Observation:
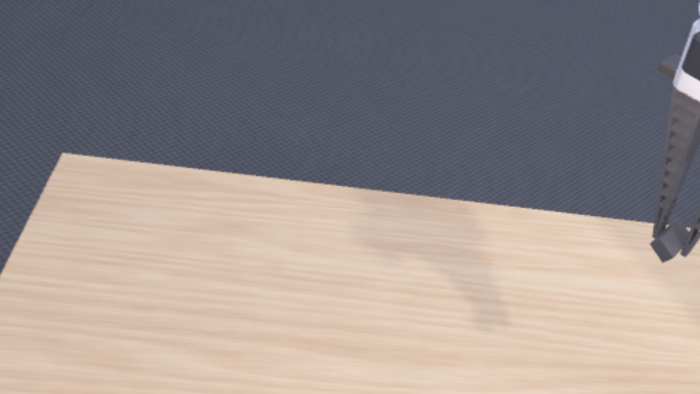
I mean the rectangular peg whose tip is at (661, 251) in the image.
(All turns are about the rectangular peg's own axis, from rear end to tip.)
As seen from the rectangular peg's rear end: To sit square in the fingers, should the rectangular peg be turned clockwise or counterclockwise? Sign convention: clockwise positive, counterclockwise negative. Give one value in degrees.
31.8
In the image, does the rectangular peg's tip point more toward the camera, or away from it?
toward
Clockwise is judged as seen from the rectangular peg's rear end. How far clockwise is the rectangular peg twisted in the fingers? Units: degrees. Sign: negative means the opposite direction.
-31.8
